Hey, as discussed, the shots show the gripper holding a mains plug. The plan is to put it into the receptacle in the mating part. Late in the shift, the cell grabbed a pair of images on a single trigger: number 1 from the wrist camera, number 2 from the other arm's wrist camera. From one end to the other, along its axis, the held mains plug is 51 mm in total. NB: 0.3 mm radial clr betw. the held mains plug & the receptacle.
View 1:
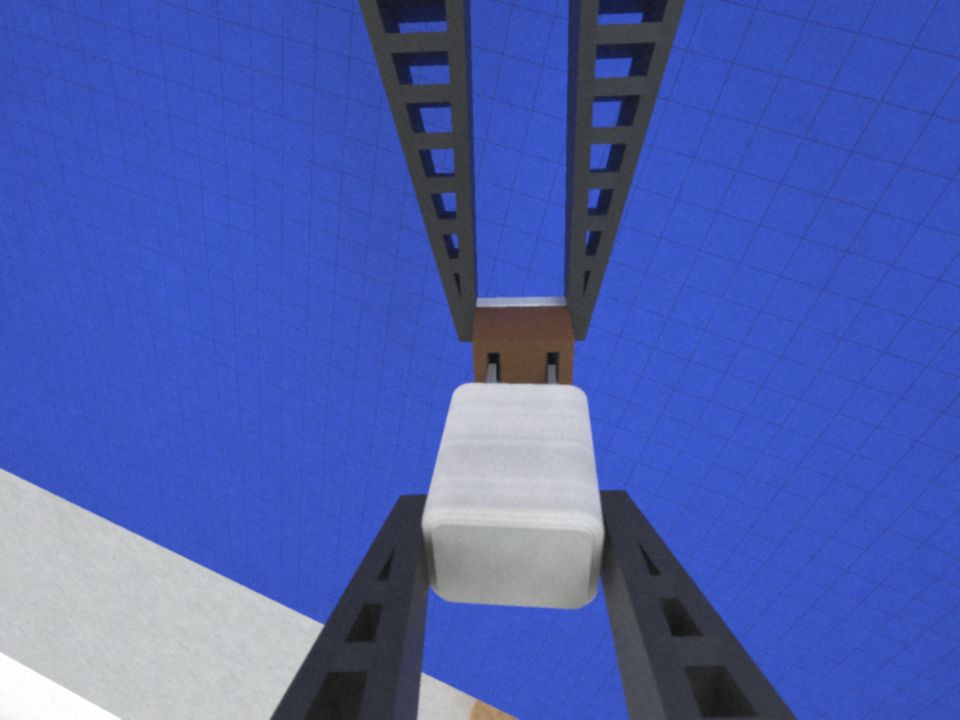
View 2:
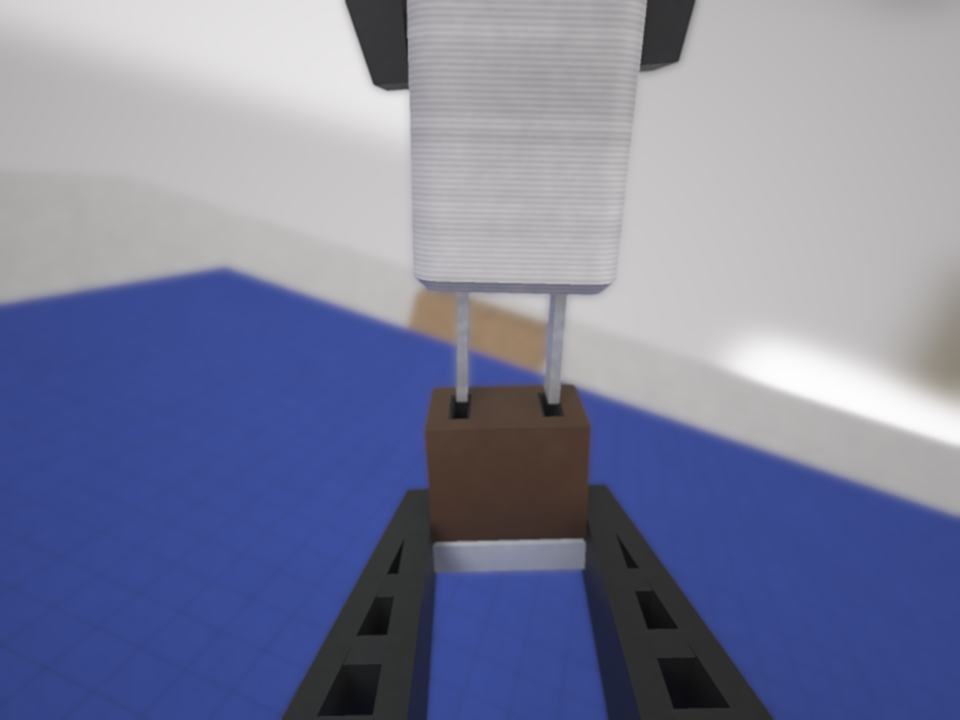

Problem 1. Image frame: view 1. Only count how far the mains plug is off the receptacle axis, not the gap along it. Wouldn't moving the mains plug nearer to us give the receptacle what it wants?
Yes

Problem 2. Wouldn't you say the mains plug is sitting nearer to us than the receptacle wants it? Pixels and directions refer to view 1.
No

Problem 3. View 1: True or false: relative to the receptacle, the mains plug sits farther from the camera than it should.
True

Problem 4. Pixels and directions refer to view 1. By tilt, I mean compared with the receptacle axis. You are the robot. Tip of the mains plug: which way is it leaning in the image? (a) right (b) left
a

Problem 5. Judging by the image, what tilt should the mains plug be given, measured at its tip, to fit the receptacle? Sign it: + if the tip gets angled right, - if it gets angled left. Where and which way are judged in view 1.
-3.0°

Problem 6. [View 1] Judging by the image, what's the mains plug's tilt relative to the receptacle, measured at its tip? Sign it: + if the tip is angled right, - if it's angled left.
3.0°
